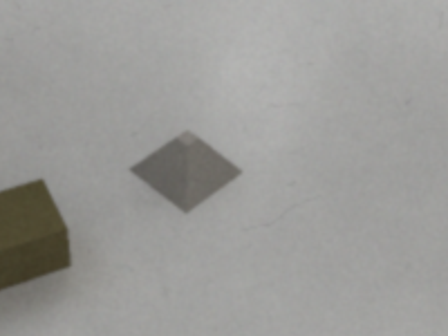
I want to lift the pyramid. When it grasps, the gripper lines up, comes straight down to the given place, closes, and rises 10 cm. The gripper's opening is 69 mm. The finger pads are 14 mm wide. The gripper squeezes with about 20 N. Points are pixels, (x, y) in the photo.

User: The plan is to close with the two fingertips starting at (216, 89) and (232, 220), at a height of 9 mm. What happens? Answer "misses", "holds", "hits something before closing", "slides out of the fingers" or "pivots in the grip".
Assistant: slides out of the fingers
